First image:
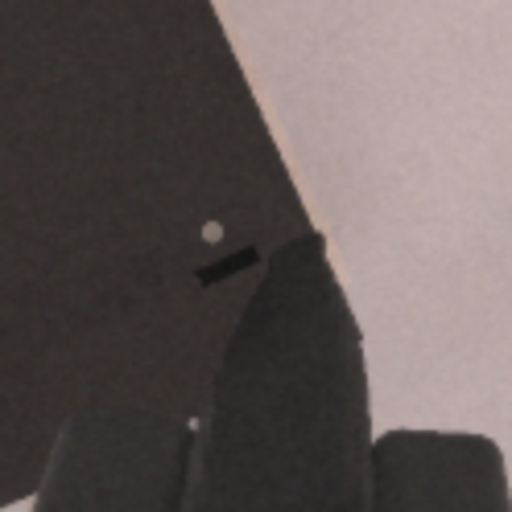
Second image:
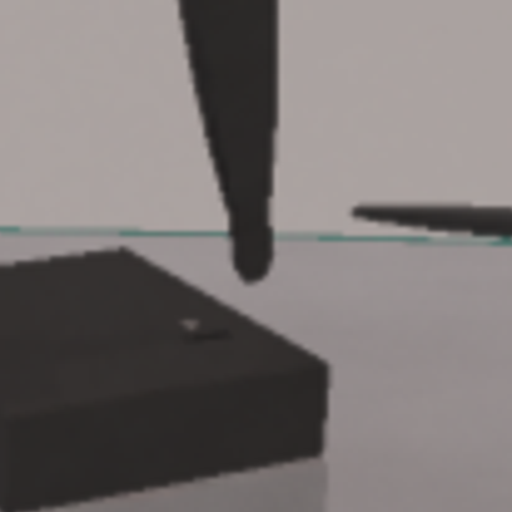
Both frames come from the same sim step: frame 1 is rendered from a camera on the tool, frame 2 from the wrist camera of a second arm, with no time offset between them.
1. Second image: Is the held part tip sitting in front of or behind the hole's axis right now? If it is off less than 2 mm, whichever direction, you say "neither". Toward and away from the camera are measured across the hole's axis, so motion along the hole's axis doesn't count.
Behind
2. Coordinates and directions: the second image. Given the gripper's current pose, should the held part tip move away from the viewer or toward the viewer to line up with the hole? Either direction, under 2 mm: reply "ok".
Toward
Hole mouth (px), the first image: [228, 266]
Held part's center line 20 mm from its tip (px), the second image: [240, 121]
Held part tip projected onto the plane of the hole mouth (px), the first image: [290, 227]
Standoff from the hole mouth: 6 mm
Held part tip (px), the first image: [298, 240]
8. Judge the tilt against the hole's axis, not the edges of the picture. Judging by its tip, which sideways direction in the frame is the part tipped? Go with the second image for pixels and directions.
Right
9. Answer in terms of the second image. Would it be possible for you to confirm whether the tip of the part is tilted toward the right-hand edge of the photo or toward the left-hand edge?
It is tilted toward the right-hand edge.
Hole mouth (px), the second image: [207, 337]
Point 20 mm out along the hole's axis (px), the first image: [251, 321]
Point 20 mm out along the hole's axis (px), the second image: [216, 170]
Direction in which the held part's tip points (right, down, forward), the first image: [-0.03, -0.21, 0.98]
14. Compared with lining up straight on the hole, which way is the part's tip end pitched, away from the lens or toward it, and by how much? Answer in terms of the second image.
Away from the lens, 6°
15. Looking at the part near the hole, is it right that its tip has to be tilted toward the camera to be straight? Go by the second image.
Yes
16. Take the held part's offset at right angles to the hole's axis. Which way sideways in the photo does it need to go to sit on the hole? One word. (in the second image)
left
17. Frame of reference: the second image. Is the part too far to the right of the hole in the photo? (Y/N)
Y
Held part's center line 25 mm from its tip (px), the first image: [291, 333]
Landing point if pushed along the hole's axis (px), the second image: [252, 326]
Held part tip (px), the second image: [255, 281]
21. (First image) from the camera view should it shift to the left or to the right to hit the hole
to the left
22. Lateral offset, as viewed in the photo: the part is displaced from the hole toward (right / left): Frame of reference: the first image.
Right
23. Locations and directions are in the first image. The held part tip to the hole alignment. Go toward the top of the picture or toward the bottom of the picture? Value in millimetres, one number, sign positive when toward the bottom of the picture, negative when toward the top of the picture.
4
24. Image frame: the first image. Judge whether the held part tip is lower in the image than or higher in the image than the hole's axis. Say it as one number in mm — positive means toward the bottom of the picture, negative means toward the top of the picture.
-4
